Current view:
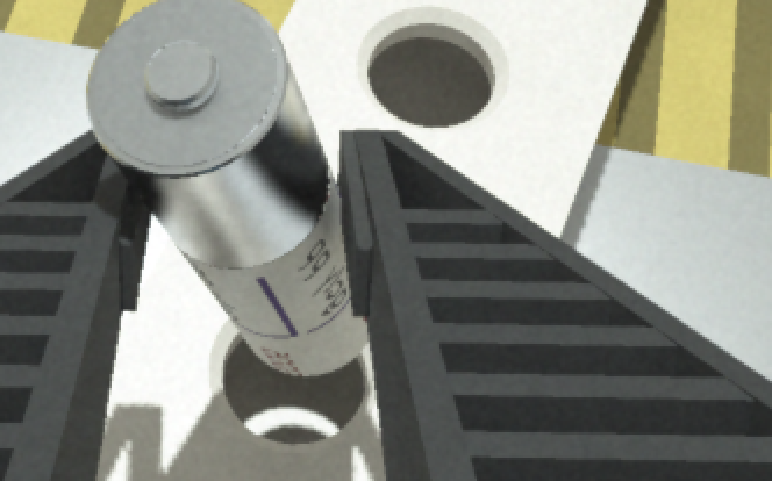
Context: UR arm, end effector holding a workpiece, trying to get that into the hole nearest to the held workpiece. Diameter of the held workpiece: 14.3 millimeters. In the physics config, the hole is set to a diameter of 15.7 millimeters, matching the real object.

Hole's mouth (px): (295, 369)
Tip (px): (309, 308)
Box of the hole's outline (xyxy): [221, 303, 368, 439]
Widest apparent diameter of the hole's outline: 146 px
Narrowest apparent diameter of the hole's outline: 136 px
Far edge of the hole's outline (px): (302, 303)
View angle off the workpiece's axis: 21°
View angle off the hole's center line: 22°
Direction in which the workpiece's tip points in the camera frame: [0.21, 0.39, 0.90]
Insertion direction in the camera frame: [-0.01, 0.49, 0.87]
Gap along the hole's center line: 10.1 mm
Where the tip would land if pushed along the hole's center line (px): (305, 347)
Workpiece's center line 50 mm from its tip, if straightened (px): (346, 6)

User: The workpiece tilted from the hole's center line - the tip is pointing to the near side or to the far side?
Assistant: Far side

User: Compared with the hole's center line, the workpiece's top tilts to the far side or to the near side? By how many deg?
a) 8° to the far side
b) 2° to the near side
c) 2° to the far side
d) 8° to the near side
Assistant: d

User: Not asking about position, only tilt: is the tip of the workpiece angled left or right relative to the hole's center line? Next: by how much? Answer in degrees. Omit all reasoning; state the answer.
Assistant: Right, 12°

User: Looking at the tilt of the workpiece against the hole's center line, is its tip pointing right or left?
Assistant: Right

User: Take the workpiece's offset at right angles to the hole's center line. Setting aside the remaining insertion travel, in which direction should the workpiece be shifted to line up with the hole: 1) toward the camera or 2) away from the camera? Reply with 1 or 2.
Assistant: 1
